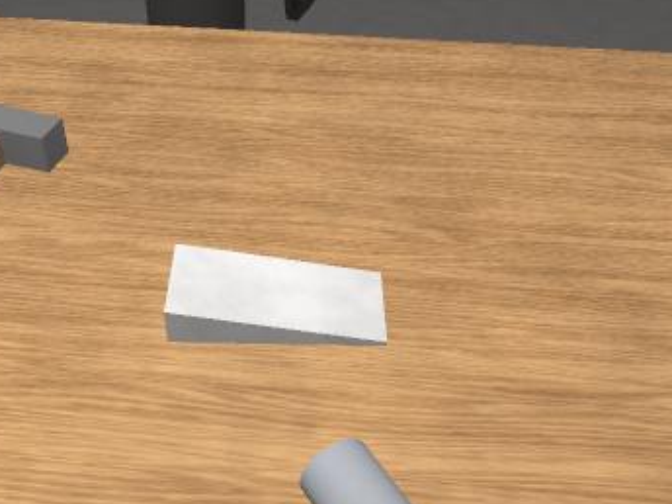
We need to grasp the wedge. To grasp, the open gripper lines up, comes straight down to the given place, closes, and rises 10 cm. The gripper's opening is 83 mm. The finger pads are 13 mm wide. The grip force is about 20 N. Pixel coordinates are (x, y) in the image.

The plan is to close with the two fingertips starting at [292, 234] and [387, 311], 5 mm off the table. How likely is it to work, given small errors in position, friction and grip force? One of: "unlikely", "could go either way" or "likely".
unlikely
